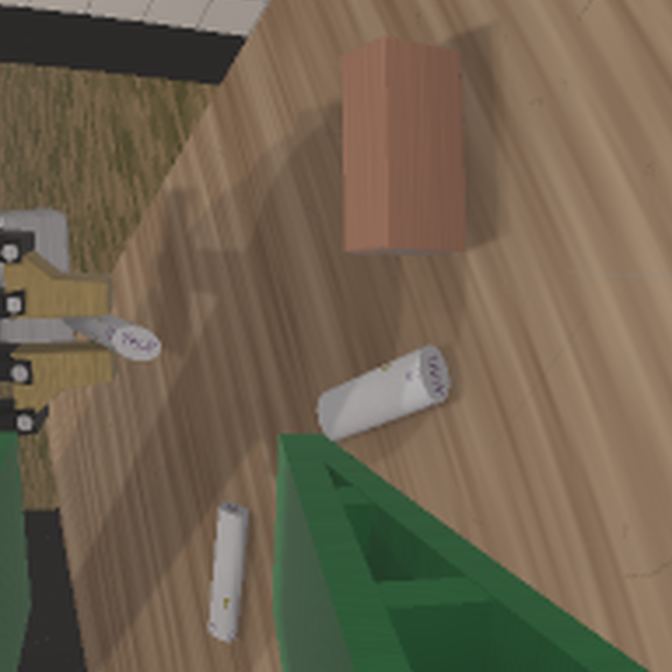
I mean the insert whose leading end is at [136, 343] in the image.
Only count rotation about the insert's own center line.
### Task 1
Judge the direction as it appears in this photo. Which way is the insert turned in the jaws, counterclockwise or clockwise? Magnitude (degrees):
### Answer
24° clockwise
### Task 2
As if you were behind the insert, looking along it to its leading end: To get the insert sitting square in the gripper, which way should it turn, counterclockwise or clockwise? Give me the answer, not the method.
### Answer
clockwise
